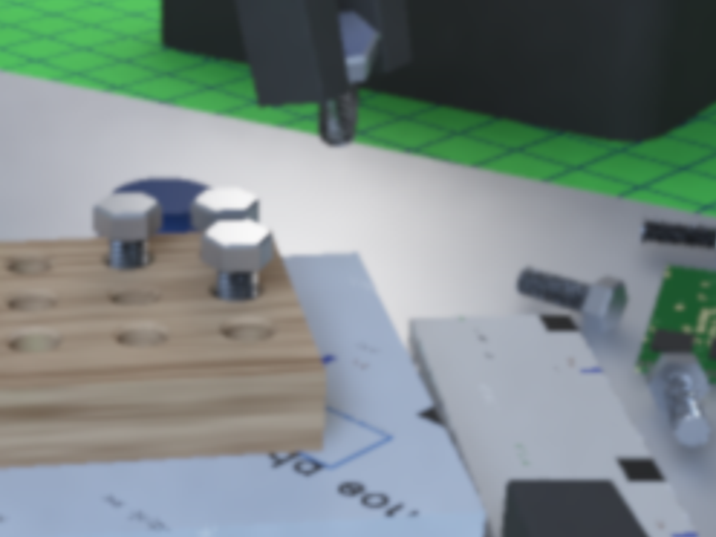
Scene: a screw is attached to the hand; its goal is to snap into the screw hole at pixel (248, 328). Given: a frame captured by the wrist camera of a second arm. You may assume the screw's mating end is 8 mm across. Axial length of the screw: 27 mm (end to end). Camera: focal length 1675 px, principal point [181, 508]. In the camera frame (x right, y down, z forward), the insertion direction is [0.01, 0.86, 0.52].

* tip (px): [337, 133]
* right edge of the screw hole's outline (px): [273, 329]
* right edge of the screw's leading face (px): [356, 133]
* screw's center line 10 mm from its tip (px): [338, 99]
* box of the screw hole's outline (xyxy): [224, 318, 273, 339]
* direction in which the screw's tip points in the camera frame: [0.06, 0.46, 0.89]
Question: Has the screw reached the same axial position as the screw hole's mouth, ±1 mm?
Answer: no
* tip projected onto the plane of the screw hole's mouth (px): [332, 258]
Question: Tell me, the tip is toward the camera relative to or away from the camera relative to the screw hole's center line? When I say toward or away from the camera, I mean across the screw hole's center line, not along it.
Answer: away
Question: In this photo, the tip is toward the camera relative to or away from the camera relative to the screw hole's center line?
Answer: away
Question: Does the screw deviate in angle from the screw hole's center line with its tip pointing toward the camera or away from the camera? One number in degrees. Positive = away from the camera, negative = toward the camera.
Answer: 32
